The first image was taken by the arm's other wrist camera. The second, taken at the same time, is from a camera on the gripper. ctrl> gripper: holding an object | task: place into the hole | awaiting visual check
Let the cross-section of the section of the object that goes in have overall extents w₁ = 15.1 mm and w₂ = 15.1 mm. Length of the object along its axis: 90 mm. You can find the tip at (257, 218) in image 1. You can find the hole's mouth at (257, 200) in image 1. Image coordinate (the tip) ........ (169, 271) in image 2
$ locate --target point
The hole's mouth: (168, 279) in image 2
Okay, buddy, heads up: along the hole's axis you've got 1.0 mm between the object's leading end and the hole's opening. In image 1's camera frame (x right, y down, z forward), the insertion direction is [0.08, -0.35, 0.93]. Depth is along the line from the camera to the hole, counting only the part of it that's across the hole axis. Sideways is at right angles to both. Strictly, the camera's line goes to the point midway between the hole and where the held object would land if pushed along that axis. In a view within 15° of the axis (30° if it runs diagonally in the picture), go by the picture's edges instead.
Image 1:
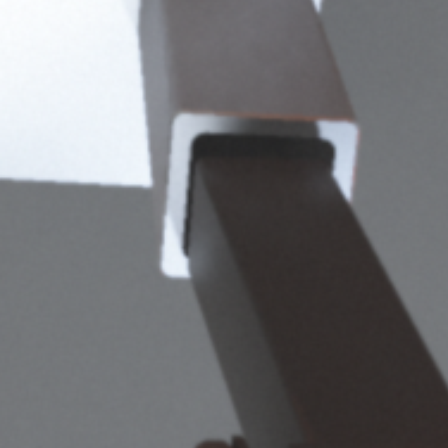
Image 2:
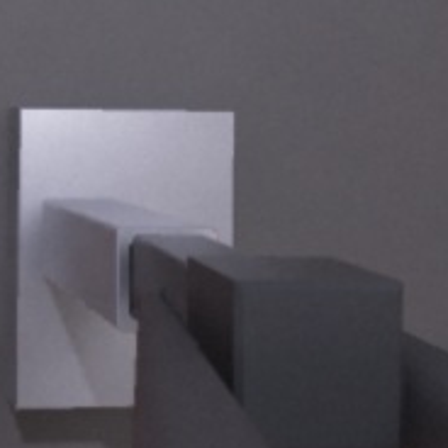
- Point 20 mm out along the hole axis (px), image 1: (275, 281)
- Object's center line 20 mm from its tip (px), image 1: (293, 302)
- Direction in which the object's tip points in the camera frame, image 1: [-0.02, -0.36, 0.93]
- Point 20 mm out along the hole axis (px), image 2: (200, 295)
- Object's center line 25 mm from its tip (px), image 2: (198, 289)
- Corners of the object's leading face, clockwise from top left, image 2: (133, 234), (206, 234), (206, 309), (132, 308)
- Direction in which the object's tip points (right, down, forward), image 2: [-0.03, 0.06, 1.00]
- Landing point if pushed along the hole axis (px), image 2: (168, 271)
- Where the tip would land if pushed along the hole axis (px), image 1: (256, 214)
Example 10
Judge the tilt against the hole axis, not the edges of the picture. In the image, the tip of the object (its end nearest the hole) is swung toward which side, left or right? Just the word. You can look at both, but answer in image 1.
left
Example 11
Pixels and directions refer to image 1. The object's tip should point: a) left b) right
b
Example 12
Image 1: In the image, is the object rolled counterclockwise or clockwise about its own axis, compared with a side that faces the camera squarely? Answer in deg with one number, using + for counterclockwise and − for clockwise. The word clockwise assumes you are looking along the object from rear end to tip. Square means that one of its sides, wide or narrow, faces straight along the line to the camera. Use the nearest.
-26
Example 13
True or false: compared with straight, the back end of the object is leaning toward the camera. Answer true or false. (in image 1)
false
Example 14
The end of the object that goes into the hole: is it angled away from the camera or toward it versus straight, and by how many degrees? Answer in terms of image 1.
Toward the camera, 2°
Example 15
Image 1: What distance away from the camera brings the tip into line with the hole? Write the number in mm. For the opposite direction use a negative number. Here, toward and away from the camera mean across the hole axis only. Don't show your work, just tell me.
-1.7
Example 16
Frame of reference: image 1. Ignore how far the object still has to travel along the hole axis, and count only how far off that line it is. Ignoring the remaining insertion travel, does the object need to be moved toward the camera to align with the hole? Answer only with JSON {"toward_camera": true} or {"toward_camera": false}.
{"toward_camera": true}
